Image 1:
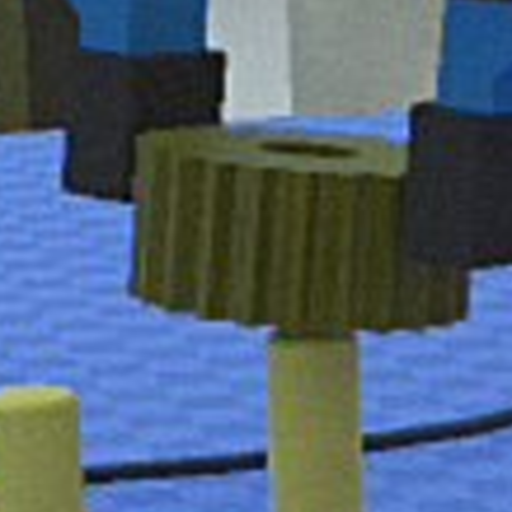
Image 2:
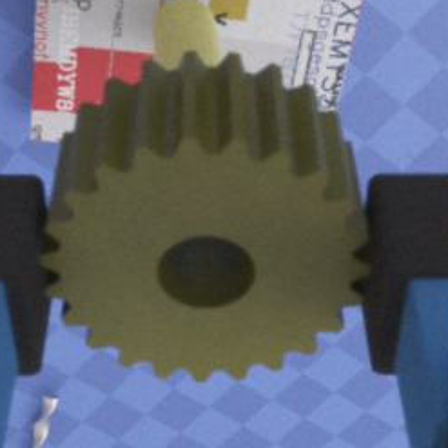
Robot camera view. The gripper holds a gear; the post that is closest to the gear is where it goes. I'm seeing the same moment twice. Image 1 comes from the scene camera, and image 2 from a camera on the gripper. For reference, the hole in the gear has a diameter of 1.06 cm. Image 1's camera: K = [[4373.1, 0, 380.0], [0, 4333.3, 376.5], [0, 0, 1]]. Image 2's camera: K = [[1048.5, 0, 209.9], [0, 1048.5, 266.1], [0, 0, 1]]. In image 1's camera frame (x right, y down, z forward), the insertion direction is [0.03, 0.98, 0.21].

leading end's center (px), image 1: x=297, y=302
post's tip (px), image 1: x=311, y=332
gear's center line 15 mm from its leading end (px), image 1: x=308, y=159
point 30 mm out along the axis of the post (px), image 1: x=301, y=45
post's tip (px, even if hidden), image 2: x=202, y=178
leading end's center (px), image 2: x=205, y=181
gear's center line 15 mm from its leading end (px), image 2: x=206, y=267
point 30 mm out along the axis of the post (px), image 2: x=222, y=342
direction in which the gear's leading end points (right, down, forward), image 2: [0.00, -0.67, 0.74]
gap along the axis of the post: 3.4 mm
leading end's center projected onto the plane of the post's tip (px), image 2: x=203, y=165
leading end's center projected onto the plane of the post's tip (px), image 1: x=298, y=335
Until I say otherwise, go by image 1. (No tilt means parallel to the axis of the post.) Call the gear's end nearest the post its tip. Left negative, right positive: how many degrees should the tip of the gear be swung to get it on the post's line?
6°
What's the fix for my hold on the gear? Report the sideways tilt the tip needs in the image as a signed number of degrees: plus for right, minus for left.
6°
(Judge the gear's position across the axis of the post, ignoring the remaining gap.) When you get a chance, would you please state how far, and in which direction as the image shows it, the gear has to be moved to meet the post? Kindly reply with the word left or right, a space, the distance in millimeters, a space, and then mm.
right 1.3 mm
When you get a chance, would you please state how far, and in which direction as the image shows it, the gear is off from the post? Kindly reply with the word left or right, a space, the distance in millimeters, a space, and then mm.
left 1.3 mm
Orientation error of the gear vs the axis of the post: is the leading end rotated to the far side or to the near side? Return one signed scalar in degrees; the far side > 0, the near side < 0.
-1
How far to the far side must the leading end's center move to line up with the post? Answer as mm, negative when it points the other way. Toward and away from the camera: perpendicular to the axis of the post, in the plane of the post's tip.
1.3
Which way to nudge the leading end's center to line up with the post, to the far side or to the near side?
far side
